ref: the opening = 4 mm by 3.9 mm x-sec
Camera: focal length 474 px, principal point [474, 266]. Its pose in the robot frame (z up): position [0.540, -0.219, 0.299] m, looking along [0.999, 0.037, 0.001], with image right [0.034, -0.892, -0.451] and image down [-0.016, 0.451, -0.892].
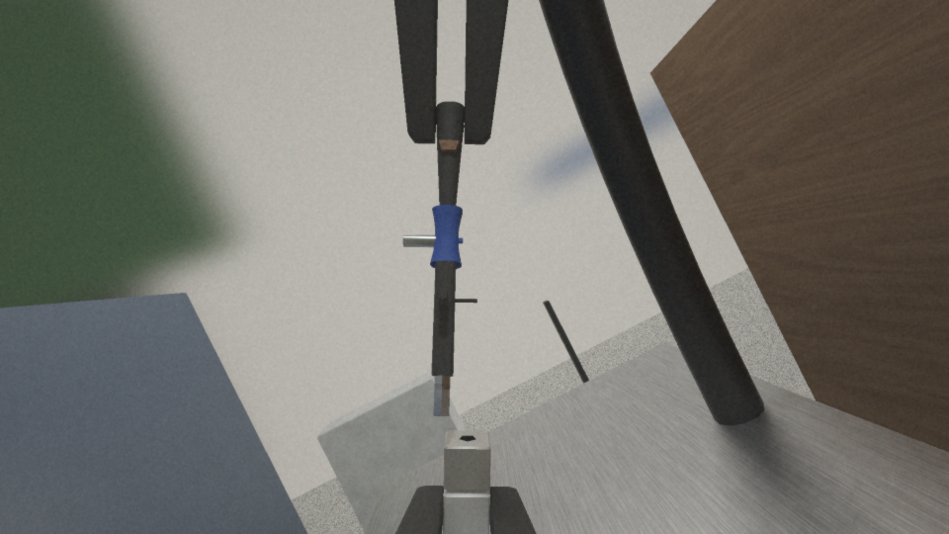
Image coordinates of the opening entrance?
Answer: [467, 438]
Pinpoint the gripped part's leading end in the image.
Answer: [441, 416]
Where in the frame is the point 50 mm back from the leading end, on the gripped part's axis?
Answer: [447, 203]
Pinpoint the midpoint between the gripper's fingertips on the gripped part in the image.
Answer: [449, 141]
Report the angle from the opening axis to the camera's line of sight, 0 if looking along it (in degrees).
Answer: 69°
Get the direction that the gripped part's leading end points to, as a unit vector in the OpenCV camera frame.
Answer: [-0.01, 0.97, -0.26]
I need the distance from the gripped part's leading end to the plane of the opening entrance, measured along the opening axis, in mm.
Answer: 7.5 mm
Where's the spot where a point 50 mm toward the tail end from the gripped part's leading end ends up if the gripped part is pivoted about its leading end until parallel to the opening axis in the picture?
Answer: [444, 186]
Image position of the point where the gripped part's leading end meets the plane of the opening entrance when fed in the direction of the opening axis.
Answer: [441, 449]
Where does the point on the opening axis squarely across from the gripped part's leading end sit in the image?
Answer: [468, 406]
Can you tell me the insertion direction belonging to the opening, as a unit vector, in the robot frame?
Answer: [0.00, 0.46, -0.89]
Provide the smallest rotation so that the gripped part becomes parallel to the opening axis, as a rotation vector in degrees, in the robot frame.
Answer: [1, -14, -7]
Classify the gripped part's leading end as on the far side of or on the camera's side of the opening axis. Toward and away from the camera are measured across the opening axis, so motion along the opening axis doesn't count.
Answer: camera's side
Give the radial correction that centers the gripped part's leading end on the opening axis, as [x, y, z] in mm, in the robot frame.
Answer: [7.2, -4.9, -2.5]
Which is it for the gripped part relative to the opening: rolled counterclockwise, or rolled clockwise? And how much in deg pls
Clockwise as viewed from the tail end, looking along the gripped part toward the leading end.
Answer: Unclear from this view: probably between 12° clockwise and 18° counterclockwise. A closer look or another angle would help.
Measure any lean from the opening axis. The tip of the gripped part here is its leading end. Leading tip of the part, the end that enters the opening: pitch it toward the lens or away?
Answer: Away
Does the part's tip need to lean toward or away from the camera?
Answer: It needs to lean away from the camera.
